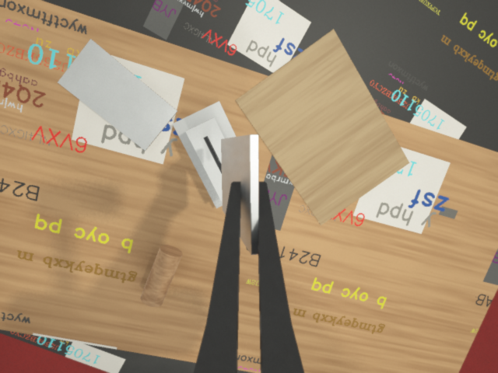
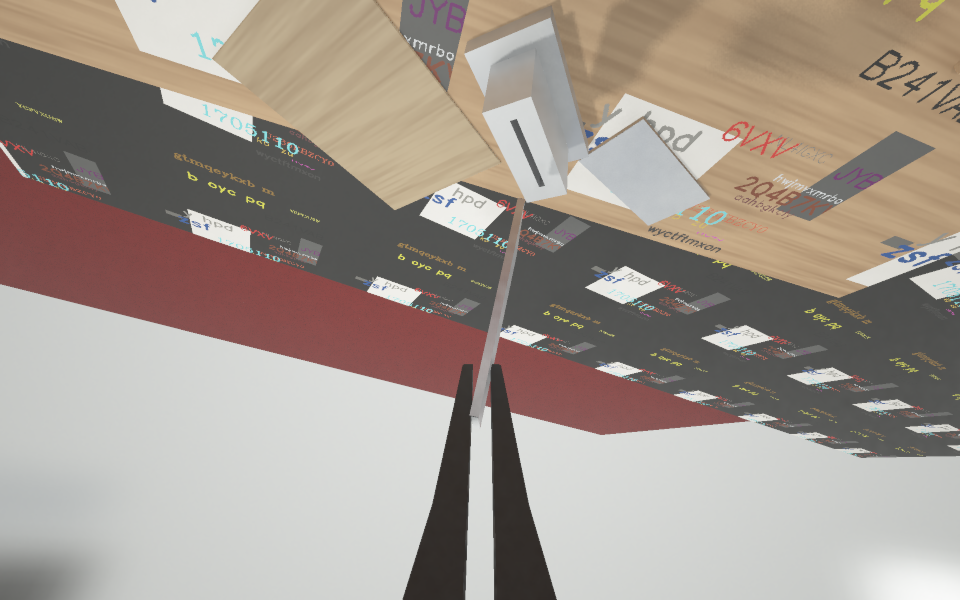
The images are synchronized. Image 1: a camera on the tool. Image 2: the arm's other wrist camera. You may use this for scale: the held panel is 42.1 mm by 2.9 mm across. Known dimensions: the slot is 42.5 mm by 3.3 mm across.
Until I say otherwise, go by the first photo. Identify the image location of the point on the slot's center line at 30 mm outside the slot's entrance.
(219, 170)

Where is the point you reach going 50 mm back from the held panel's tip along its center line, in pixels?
(238, 185)

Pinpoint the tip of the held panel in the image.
(224, 175)

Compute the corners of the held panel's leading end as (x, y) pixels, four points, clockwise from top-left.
(220, 139), (225, 139), (227, 209), (222, 210)

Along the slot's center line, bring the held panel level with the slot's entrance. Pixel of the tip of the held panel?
(221, 164)

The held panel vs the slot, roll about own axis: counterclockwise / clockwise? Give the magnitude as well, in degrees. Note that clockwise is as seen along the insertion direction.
Clockwise, 25.4 degrees

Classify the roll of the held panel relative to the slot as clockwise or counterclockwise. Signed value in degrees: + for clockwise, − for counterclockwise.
25.4

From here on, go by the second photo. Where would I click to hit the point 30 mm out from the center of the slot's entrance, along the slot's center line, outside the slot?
(524, 203)

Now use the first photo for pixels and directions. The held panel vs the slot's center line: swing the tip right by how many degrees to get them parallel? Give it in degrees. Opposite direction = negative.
5.3

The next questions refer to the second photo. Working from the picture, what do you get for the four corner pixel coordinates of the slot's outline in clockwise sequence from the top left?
(509, 121), (516, 118), (545, 185), (539, 187)

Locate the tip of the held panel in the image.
(517, 228)

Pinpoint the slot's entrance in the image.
(528, 156)

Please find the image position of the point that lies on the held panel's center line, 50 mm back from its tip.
(493, 337)

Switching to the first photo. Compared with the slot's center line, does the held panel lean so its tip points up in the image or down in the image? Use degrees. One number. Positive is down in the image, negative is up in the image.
4.7

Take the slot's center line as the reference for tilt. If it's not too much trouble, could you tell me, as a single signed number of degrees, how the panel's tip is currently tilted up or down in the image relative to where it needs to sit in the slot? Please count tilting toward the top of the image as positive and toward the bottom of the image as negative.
-4.7°

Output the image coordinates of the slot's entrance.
(218, 163)

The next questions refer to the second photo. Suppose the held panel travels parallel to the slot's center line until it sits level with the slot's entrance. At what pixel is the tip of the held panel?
(524, 154)
